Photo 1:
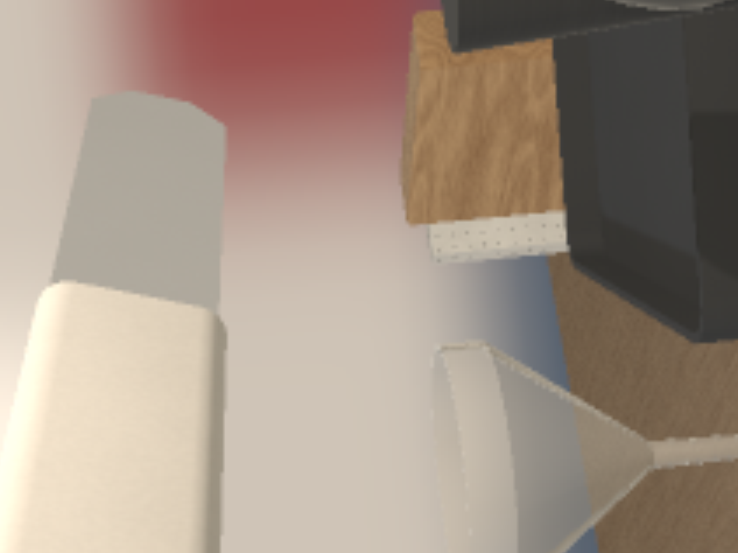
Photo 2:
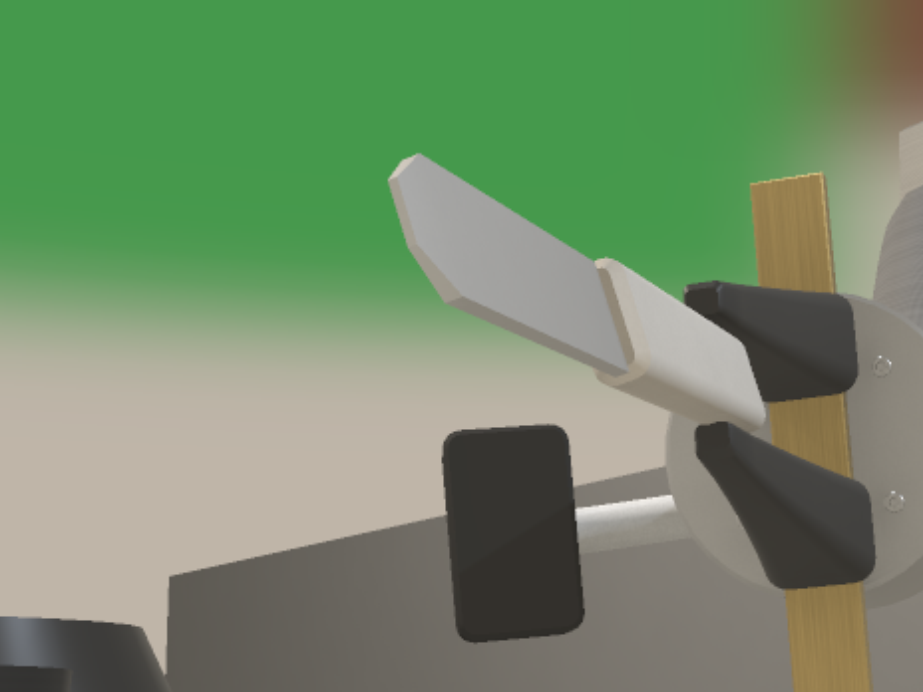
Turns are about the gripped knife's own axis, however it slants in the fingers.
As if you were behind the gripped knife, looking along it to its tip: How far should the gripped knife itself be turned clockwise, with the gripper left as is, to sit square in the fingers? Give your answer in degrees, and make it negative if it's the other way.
-13
